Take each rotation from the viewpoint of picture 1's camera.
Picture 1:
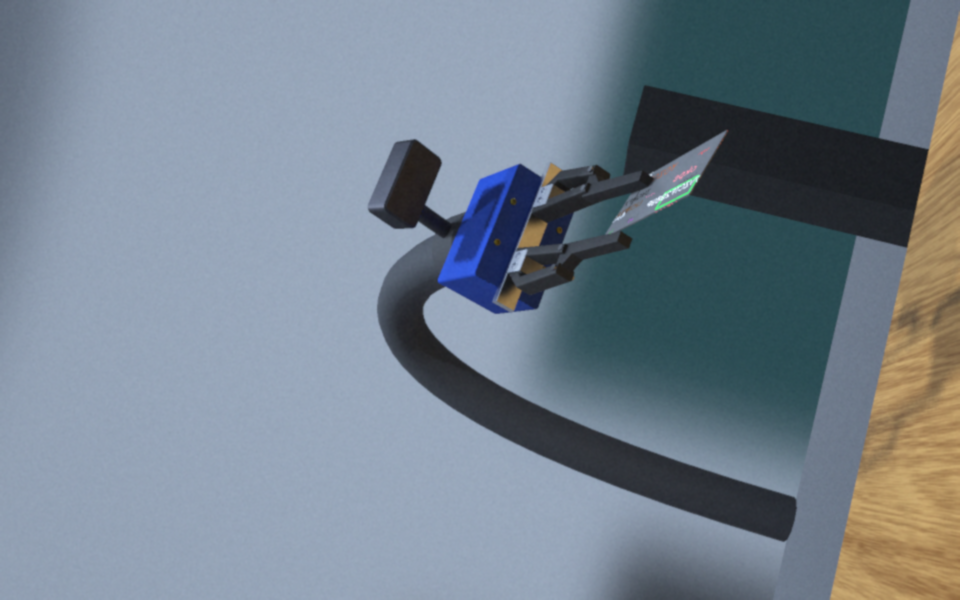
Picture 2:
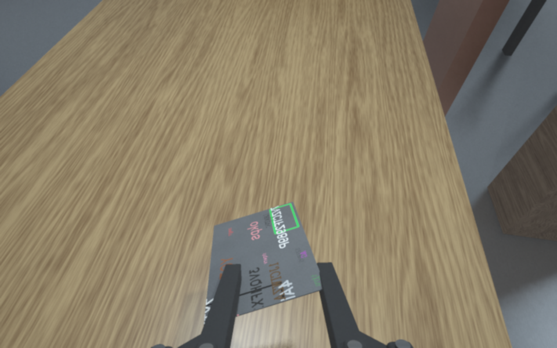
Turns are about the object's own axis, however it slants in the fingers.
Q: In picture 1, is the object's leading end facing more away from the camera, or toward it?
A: toward
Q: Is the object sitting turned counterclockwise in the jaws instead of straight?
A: no
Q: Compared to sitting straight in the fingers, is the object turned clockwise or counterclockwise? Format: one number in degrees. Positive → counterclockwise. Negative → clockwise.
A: -15
